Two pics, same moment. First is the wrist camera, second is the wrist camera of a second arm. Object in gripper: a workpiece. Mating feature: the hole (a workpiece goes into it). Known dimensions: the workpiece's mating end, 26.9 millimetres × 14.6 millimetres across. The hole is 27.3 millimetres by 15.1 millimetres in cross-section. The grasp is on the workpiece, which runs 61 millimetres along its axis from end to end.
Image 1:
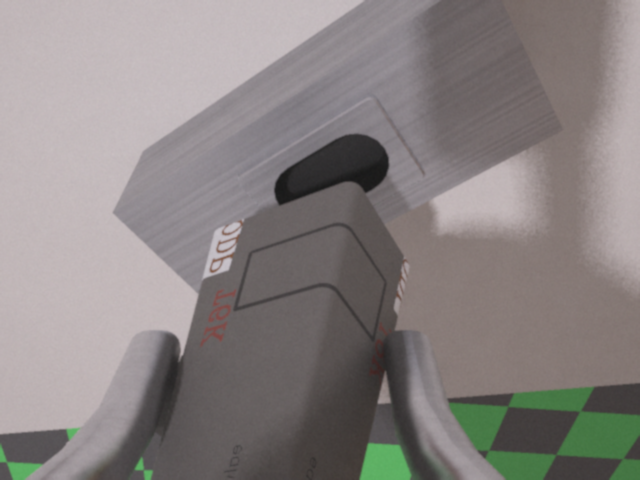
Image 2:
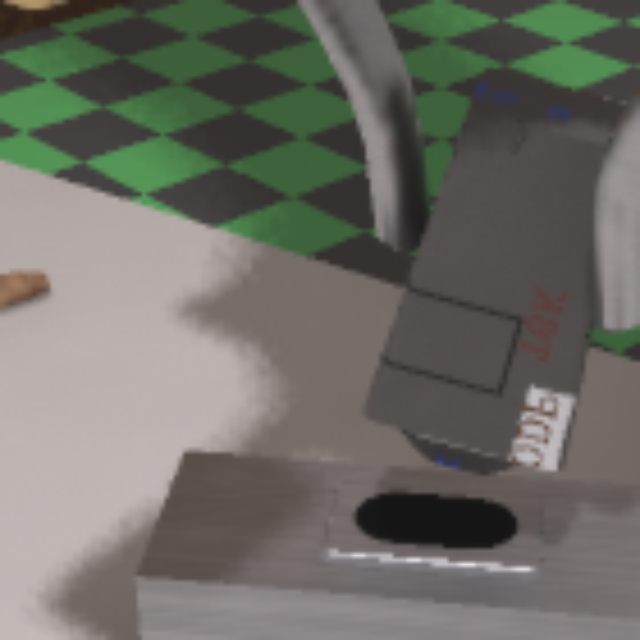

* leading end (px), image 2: (458, 456)
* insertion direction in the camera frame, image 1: [0.00, -0.60, 0.80]
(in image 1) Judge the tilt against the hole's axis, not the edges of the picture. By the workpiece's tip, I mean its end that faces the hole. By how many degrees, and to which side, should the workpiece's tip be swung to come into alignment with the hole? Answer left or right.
8.8 degrees, left
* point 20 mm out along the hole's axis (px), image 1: (331, 232)
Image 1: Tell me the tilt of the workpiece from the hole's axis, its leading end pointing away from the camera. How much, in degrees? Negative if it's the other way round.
-5.5
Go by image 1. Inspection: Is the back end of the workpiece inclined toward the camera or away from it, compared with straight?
The back end is inclined 5.5° away from the camera.
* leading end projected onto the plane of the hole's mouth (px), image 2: (455, 520)
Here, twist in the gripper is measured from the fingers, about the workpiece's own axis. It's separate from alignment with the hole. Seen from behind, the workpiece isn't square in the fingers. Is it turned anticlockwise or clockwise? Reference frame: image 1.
anticlockwise
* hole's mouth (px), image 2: (436, 520)
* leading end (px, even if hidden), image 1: (318, 219)
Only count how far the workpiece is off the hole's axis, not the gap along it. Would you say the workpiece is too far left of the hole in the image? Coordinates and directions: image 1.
Yes
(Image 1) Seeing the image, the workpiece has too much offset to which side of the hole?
The left
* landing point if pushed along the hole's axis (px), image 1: (319, 186)
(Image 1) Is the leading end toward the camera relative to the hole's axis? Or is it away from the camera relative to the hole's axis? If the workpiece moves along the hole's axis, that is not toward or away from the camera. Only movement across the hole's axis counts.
away
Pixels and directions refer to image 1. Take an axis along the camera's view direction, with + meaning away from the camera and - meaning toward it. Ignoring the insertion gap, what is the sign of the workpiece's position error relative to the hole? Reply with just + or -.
+
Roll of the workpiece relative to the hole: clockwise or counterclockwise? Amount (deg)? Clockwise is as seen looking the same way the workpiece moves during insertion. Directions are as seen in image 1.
4.4° clockwise
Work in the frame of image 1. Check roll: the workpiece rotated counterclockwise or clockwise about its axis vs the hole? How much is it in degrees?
4.4° clockwise
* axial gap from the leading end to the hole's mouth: 12.7 mm
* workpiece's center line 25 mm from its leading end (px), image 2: (495, 324)
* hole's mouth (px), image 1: (330, 178)
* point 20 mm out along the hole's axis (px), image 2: (440, 417)
